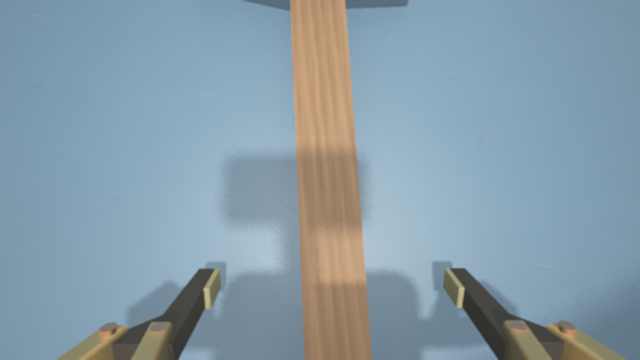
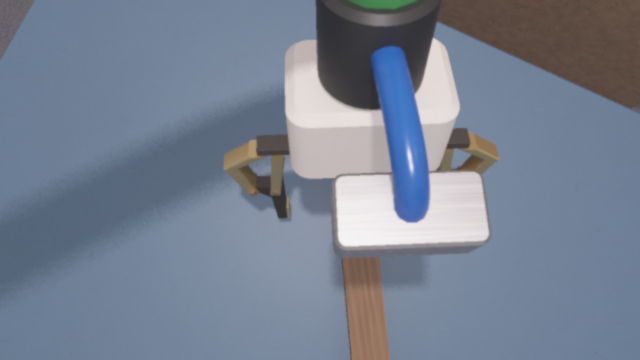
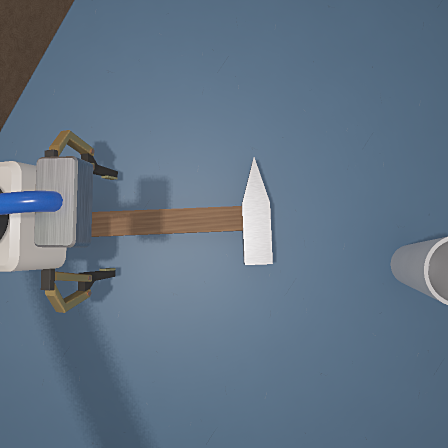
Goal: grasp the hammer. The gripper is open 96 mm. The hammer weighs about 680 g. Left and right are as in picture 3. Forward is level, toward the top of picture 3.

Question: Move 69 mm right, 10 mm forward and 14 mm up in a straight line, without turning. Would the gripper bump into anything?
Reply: No
